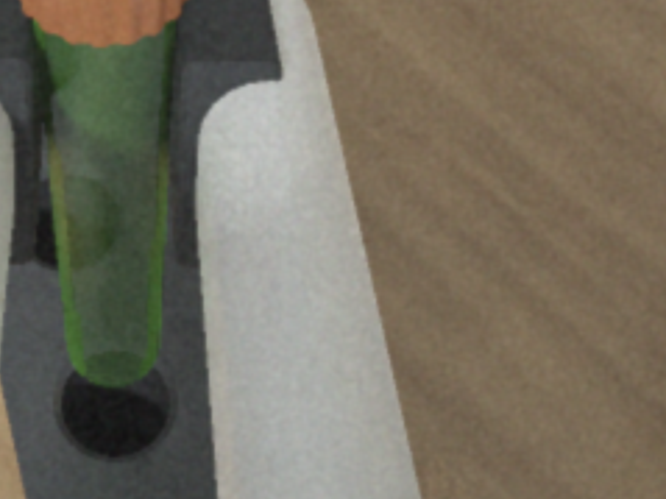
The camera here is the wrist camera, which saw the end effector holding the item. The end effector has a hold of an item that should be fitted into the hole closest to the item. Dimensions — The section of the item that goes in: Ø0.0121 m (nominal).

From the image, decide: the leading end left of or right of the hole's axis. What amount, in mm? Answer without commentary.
0 mm
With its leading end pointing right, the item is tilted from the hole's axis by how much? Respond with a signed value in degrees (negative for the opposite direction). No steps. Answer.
0
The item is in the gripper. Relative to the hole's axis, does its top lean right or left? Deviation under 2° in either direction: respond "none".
none
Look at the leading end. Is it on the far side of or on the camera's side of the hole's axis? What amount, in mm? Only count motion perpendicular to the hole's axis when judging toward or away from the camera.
4 mm to the far side
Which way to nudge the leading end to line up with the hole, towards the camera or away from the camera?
towards
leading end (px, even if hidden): (113, 343)
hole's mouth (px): (115, 400)
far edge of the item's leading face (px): (112, 304)
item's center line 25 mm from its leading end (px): (111, 268)
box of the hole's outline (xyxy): [60, 348, 169, 454]
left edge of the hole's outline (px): (60, 401)
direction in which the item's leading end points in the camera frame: [0.02, 0.50, 0.87]
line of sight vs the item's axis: 20°
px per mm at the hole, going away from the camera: 7.3
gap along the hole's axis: 10 mm
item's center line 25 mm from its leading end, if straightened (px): (111, 268)
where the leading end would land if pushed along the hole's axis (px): (114, 369)
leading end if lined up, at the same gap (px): (114, 375)
